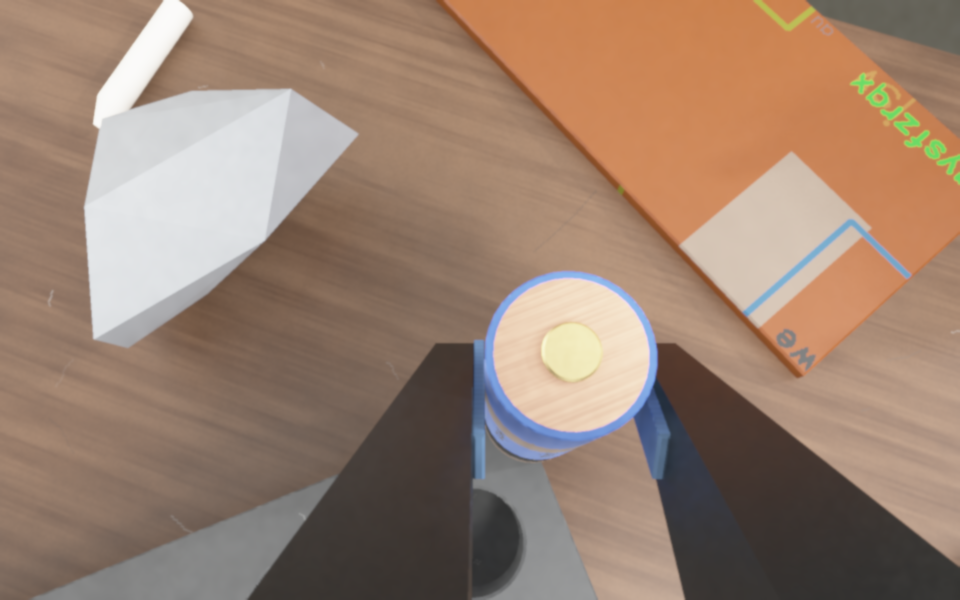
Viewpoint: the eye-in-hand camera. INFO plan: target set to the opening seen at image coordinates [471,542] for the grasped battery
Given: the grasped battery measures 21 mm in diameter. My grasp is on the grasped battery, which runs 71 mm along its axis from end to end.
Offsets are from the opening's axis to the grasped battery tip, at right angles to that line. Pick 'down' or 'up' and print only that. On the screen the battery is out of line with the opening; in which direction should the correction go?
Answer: down

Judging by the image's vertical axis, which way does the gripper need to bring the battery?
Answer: Down

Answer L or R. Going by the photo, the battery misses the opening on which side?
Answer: R
